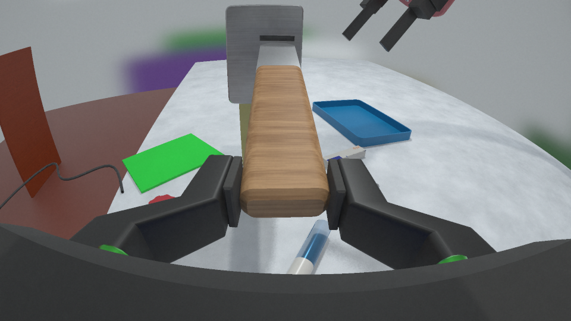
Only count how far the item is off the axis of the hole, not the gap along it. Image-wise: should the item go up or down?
Up

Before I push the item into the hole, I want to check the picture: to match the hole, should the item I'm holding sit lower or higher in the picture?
higher

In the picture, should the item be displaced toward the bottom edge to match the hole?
No

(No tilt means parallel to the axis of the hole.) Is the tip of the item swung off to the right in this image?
No.

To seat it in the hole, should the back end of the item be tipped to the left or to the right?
left

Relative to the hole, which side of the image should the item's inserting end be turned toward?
Right

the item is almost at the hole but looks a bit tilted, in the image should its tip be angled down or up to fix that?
its tip should be angled down.

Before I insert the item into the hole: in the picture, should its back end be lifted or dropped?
Lifted
